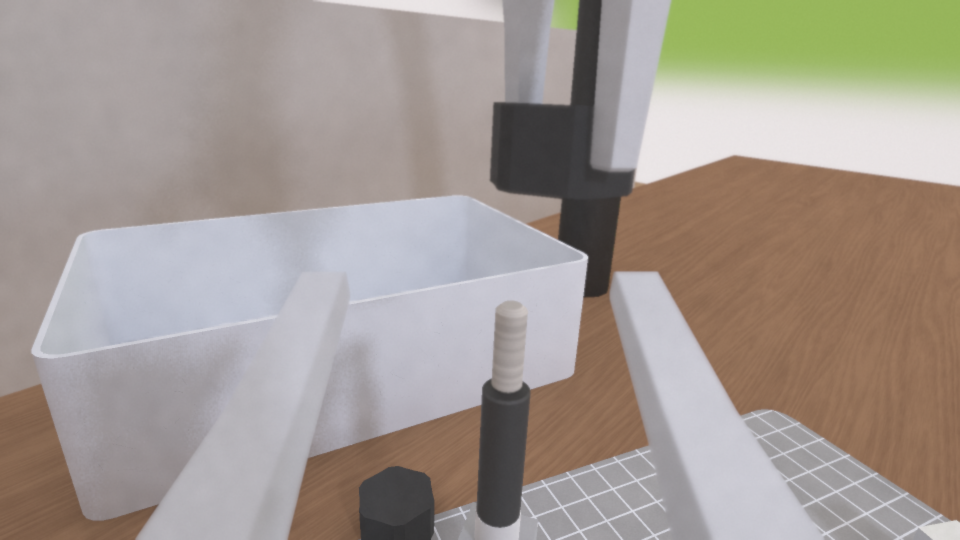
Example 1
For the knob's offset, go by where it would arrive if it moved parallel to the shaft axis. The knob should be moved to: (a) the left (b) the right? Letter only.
a

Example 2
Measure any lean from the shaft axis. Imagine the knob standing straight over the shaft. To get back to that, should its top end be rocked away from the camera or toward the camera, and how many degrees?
Toward the camera, 4 degrees.

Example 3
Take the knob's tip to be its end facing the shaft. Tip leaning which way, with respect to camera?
Toward the camera.
